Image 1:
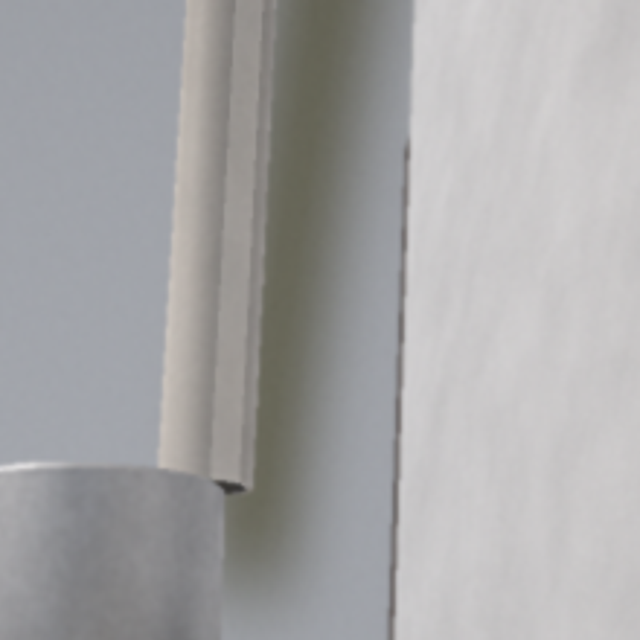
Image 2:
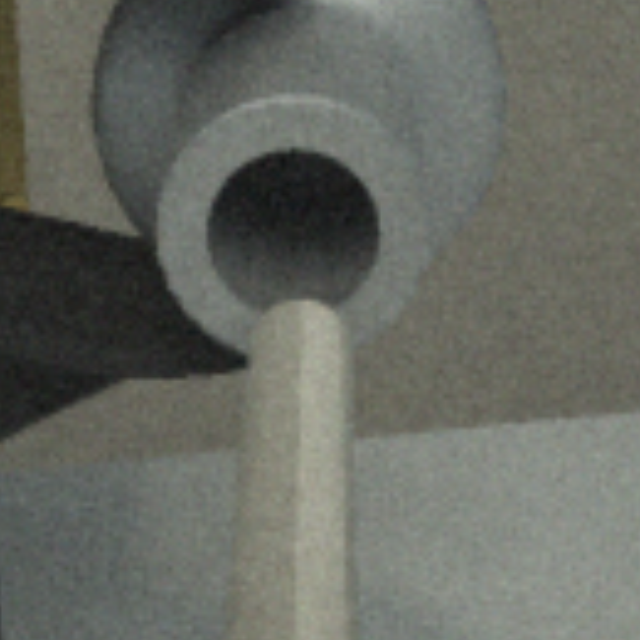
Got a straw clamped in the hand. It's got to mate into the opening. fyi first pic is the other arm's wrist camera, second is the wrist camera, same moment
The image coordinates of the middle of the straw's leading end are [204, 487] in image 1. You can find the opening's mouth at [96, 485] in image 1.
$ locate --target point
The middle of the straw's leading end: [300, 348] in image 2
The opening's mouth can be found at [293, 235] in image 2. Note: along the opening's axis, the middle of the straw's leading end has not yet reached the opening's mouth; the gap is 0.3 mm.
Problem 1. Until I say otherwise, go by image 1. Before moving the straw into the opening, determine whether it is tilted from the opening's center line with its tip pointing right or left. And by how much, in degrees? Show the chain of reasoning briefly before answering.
Tip at [204, 487]
30 mm back along its center line: [225, 106]
If it were straight, that would be at [213, 106]
The difference has a component of 11.9 px right
At about 12.95 px/mm, that's 11.9 / 12.95 = 0.9 mm
Its back end leans asin(0.9 / 30) = 2° that way, so its tip points left
=> Left, 2°
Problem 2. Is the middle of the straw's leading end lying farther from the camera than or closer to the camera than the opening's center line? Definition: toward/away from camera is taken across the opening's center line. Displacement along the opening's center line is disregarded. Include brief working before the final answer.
Image 1: tip at [204, 487], opening at [96, 485]
Image 2: tip at [300, 348], opening at [293, 235]
Let g be the gap along the axis, d the offset away from image 1's camera, and s the offset to the right in image 1
s ≈ 7.9 mm
In image 1 it looks 0.2 mm out along the axis: 0.99 g - 0.17 d + 0.01 s = 0.2
In image 2 it looks 0.8 mm across the axis (right is positive): 1.0 d - 0.01 s = 0.8
Solving: g = 0.3 mm, d = 0.9 mm
=> Farther
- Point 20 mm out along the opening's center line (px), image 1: [106, 225]
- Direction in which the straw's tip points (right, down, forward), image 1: [-0.07, 0.98, -0.16]
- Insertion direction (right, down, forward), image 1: [-0.04, 0.99, -0.16]
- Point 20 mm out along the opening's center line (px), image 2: [289, 335]
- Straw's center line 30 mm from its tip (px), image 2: [294, 549]
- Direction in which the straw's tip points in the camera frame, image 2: [0.04, -0.48, 0.88]
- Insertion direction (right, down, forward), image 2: [0.03, -0.45, 0.89]
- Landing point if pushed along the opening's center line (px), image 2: [300, 347]
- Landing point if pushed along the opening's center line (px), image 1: [204, 490]
